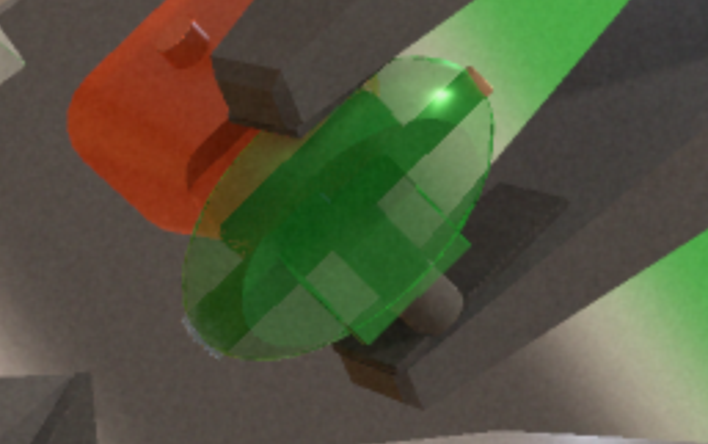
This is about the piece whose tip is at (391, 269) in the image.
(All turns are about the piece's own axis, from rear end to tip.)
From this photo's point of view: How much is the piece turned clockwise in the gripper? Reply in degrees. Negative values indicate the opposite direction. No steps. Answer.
-18
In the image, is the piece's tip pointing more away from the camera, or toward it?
toward
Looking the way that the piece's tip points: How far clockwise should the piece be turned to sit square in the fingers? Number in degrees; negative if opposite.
-18
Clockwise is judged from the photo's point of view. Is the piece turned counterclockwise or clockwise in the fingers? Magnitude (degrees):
counterclockwise, 18 deg
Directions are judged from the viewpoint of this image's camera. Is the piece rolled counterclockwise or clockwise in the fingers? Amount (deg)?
counterclockwise, 18 deg
